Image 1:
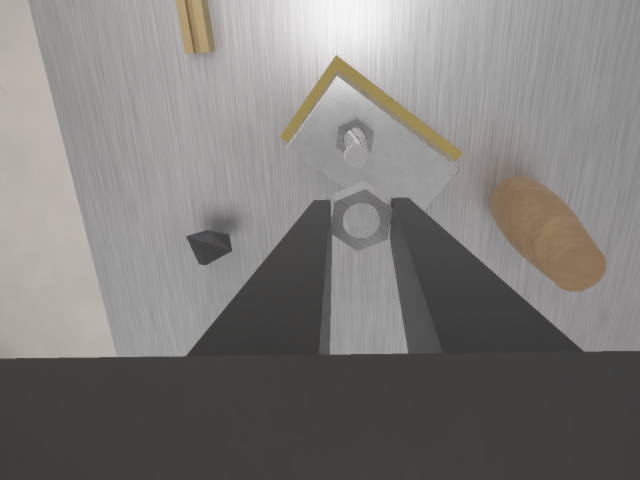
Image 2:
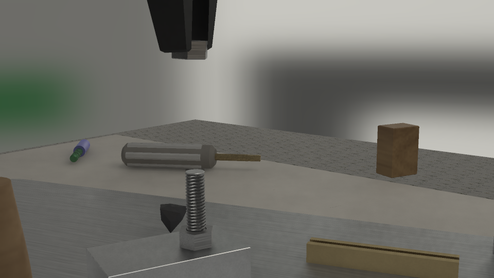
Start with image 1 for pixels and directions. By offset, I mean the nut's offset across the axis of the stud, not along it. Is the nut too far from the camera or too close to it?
Too far from the camera, by 1.1 mm.
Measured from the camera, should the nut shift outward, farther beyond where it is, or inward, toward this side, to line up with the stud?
Inward
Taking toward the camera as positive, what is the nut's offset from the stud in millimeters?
-1.1 mm
